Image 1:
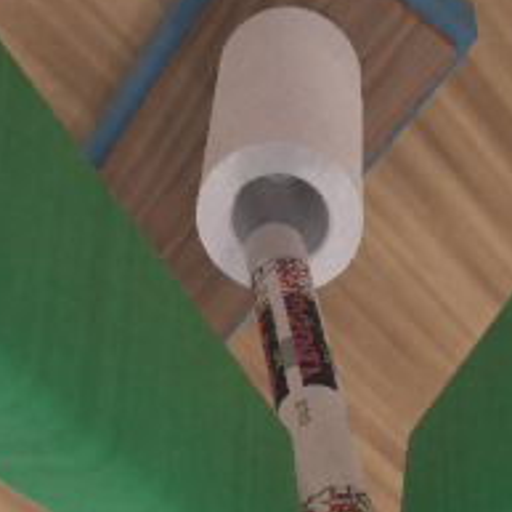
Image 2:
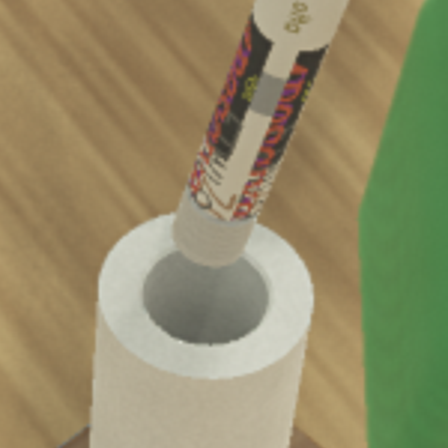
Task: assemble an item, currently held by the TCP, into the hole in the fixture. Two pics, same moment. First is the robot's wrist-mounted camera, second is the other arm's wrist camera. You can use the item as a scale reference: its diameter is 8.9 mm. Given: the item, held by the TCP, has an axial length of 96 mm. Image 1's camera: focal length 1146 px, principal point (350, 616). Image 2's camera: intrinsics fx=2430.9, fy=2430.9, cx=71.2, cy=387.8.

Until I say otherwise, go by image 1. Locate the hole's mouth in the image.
(279, 222)

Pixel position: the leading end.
(273, 246)

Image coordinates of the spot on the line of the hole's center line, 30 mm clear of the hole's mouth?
(271, 341)

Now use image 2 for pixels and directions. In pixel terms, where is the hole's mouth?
(205, 292)

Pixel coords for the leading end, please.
(206, 241)

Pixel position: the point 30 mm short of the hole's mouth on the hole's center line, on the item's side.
(225, 119)

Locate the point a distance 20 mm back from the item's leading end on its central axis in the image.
(250, 130)

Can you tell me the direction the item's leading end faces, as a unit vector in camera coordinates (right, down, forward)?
[-0.19, 0.56, 0.81]

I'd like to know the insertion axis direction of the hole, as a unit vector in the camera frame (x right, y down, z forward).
[-0.03, 0.59, 0.81]

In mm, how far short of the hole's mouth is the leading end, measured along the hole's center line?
8.3 mm

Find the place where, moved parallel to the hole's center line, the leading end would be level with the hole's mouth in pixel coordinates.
(201, 285)

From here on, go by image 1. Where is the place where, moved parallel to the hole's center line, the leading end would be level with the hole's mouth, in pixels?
(275, 216)

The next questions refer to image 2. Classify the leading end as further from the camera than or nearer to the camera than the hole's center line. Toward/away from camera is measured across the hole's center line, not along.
further

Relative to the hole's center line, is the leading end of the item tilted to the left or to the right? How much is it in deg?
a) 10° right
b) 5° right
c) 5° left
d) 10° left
d
